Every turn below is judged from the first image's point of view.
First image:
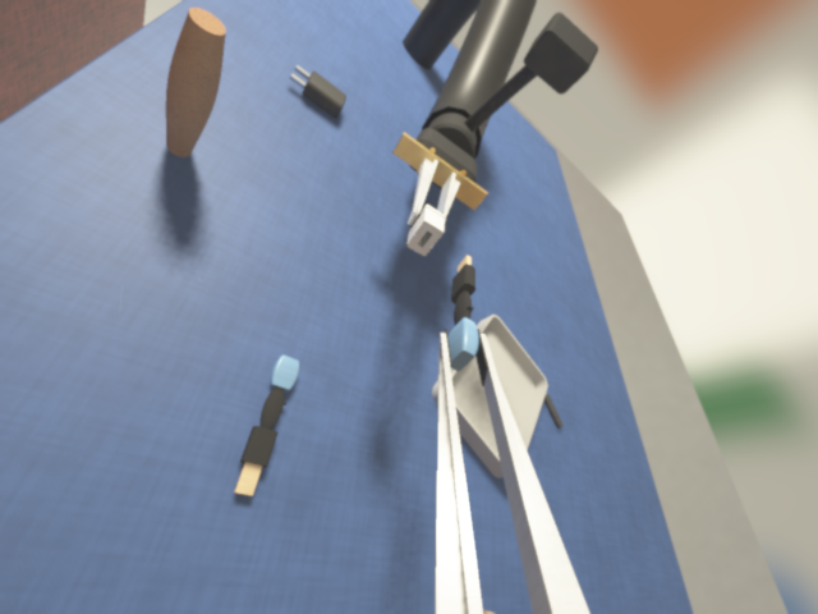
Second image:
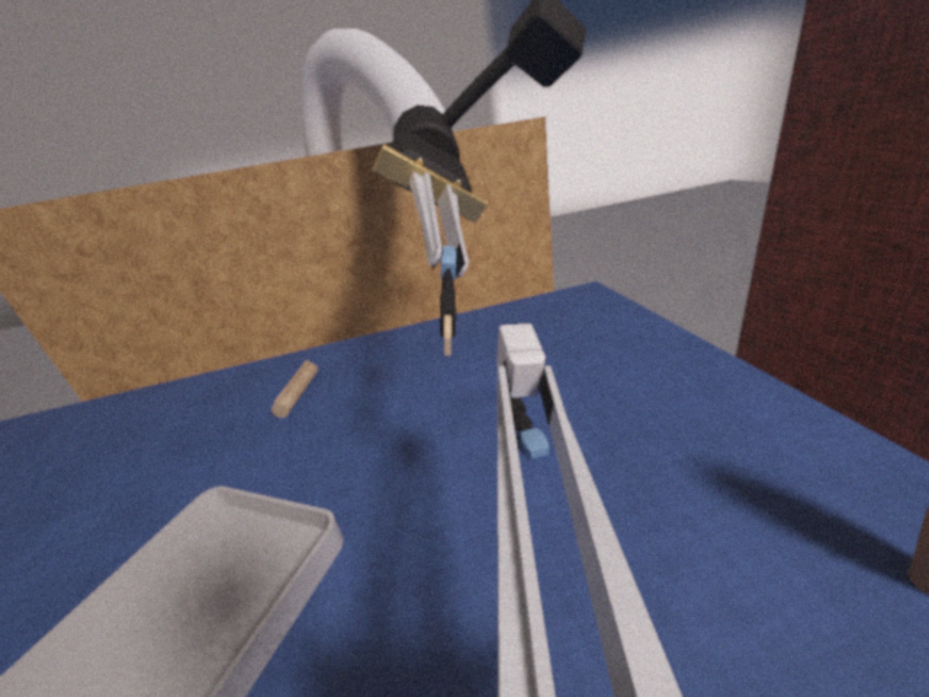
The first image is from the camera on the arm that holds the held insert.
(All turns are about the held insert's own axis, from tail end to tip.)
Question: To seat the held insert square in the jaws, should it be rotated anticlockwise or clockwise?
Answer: Anticlockwise
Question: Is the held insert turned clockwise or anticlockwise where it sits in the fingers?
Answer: Clockwise
